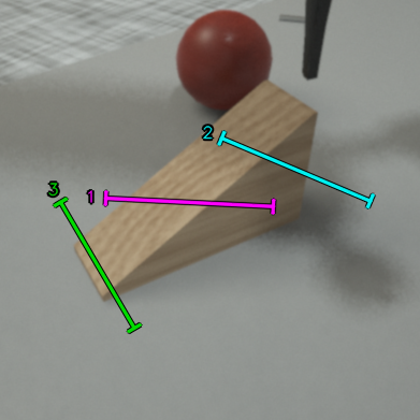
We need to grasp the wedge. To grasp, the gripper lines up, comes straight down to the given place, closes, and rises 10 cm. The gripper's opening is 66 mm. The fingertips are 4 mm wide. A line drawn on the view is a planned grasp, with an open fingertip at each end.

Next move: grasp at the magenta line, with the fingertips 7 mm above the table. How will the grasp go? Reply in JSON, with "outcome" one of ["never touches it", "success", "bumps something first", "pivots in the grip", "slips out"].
{"outcome": "bumps something first"}
